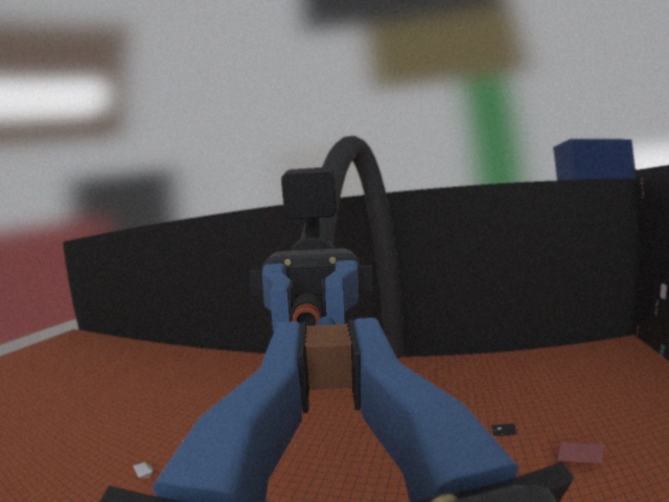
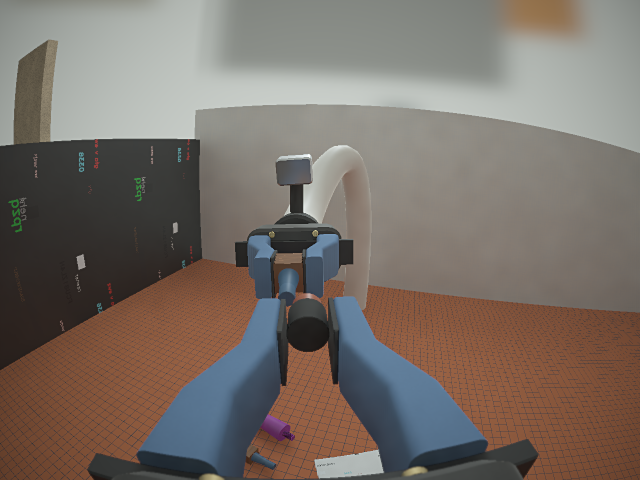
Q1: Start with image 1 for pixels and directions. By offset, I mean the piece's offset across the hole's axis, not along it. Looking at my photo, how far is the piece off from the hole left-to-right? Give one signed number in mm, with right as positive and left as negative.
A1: +9.3 mm
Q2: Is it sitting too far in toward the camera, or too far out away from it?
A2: Too far in toward the camera
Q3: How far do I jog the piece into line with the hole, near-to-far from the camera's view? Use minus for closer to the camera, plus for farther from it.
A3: +1.2 mm
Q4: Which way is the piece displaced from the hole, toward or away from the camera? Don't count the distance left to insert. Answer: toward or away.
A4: toward
